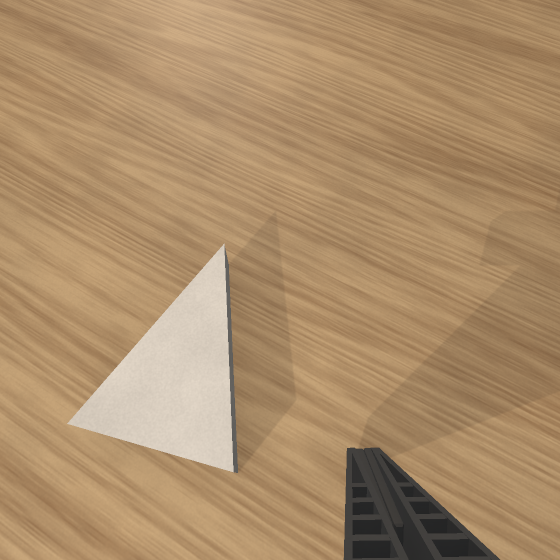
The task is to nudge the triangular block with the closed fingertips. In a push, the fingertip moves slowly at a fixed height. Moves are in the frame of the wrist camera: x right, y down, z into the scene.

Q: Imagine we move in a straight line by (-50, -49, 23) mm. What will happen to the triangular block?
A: It slides, and turns counterclockwise by about 20° (seen from above).

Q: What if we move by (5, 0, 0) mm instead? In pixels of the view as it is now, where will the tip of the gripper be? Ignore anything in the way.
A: (377, 459)
